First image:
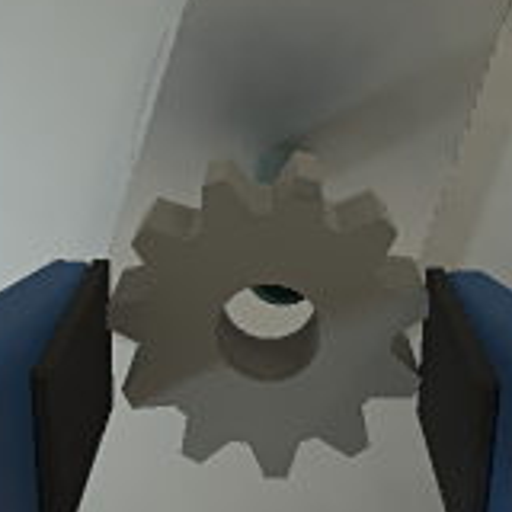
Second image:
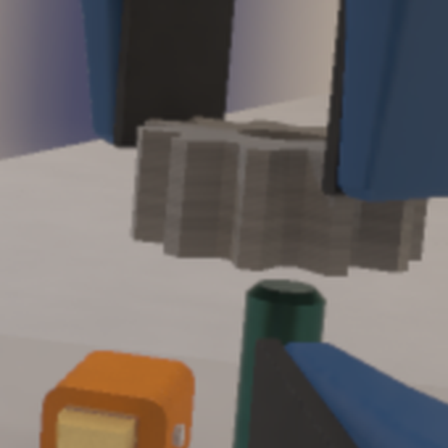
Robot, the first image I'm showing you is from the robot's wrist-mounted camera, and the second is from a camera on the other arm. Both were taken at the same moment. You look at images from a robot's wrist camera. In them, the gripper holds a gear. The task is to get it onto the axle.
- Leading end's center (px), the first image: [269, 294]
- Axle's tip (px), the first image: [283, 271]
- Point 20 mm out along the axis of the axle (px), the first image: [284, 327]
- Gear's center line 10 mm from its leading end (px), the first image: [268, 322]
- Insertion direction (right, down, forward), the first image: [-0.03, -0.19, 0.98]
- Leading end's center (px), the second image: [273, 245]
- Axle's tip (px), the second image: [286, 285]
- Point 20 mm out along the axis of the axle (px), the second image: [301, 123]
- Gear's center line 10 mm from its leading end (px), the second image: [280, 164]
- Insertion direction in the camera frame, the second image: [-0.06, 0.99, 0.15]
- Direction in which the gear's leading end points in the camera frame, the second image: [-0.06, 0.99, 0.15]
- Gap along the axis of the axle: 0.005 m
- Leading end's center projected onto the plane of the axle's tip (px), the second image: [269, 283]
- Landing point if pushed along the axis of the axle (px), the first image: [269, 281]

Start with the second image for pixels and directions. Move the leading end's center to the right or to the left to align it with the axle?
Right

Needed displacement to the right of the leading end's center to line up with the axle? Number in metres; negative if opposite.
0.002
